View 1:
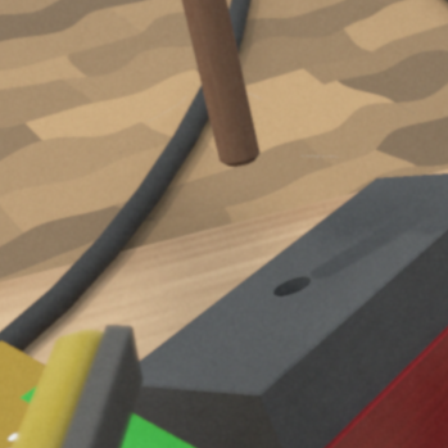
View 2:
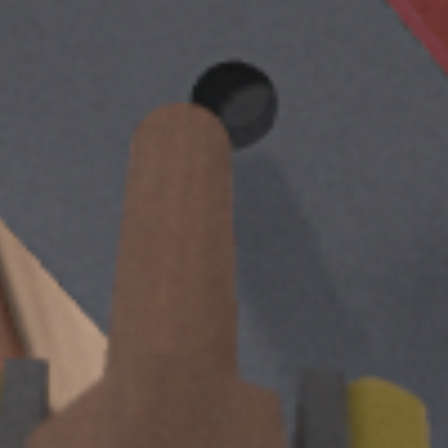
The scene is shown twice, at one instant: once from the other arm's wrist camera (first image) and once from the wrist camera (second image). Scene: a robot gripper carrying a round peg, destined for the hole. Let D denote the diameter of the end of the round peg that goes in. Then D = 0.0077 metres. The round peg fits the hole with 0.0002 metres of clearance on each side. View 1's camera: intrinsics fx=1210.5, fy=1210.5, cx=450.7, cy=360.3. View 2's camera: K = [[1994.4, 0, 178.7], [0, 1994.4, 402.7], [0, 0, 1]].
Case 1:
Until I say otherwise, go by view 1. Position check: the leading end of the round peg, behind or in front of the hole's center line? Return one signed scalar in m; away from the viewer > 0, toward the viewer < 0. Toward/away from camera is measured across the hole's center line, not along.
-0.0046

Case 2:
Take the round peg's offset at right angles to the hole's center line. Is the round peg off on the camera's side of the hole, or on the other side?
the camera's side

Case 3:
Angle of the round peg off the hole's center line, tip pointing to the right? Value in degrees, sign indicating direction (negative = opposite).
-9

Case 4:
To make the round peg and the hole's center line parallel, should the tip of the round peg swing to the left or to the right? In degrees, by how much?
Right, 9 degrees
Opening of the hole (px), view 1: [292, 286]
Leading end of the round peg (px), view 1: [241, 162]
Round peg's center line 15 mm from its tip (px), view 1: [223, 83]
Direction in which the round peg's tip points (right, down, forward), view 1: [0.14, 0.89, 0.43]
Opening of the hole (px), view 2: [233, 105]
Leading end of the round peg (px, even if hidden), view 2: [180, 147]
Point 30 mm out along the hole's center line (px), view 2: [240, 153]
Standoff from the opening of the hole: 0.0286 m
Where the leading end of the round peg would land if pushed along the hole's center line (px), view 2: [183, 102]
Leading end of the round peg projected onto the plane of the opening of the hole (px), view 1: [294, 294]
